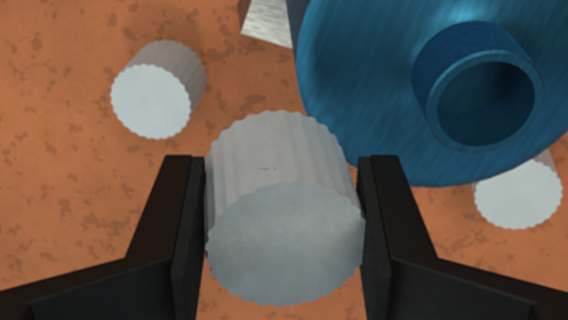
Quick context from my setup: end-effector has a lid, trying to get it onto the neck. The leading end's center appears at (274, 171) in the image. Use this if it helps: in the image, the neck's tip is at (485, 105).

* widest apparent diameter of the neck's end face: 124 px
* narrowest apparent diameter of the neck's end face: 97 px
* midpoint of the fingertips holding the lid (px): (281, 189)
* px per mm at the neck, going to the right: 6.3
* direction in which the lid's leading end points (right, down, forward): [-0.11, -0.55, 0.83]

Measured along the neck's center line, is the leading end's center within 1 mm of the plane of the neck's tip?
yes
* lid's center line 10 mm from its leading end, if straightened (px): (276, 207)
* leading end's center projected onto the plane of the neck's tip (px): (274, 168)

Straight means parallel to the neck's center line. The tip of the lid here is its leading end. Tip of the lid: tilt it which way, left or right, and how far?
3.4° to the right

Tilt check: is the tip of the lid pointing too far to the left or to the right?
left

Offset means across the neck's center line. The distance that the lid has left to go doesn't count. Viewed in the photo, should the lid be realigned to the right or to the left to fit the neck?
Right

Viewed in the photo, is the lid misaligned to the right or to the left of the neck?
Left
